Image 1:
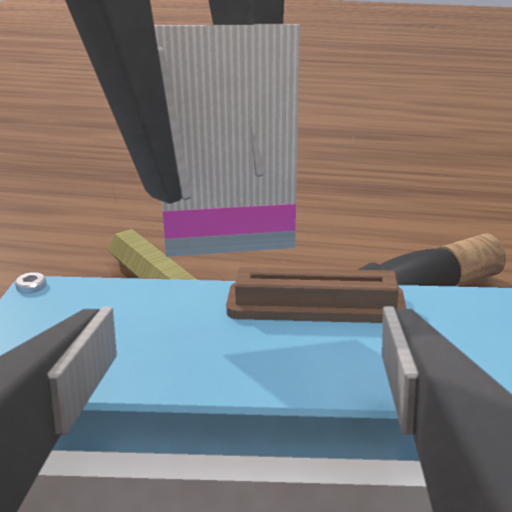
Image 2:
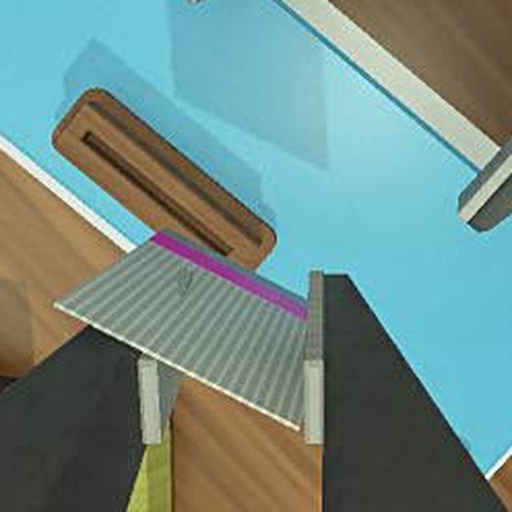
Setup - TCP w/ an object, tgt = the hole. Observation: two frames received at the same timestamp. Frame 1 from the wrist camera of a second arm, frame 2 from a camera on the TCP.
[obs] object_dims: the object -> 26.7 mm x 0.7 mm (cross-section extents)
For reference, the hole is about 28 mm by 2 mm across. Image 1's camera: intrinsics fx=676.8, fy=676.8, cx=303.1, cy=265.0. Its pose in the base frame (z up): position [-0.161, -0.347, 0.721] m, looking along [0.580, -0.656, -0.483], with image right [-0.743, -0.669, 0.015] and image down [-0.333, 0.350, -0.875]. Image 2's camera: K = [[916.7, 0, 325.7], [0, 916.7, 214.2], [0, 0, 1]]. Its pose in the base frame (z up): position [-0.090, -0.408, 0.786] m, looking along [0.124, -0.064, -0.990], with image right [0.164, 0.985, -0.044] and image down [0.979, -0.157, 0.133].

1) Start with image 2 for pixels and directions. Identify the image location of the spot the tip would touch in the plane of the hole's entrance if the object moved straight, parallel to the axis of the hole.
[252, 262]
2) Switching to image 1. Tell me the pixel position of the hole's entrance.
[316, 277]
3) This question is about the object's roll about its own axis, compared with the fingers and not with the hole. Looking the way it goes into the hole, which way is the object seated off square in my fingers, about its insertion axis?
Clockwise
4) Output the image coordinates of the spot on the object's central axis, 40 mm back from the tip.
[226, 52]
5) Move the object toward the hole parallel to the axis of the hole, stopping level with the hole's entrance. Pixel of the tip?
[232, 278]
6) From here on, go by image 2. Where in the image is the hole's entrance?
[156, 194]
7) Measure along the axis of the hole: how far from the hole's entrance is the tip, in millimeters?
6.3 mm
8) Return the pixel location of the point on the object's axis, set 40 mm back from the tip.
[187, 352]
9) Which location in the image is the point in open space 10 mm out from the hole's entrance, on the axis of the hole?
[140, 202]
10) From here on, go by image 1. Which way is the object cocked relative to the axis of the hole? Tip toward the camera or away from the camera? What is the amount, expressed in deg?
toward, 2 deg
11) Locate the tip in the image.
[231, 251]
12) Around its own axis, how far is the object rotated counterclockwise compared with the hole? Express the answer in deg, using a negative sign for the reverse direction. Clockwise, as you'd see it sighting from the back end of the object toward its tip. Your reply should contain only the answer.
13
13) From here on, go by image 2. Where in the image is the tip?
[247, 270]
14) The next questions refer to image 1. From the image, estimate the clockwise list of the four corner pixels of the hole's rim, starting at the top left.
[251, 273], [382, 276], [383, 281], [250, 277]
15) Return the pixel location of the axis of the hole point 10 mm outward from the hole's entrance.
[318, 235]
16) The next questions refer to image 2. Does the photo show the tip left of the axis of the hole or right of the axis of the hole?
right
